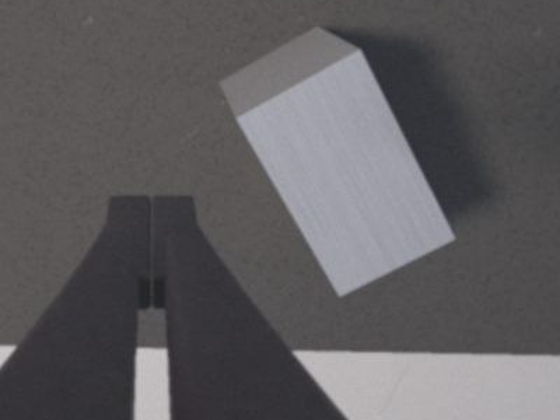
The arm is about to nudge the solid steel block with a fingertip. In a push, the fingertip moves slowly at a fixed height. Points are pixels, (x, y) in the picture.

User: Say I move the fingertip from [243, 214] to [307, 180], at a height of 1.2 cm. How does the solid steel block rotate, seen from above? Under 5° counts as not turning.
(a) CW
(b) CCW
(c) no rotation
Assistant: b
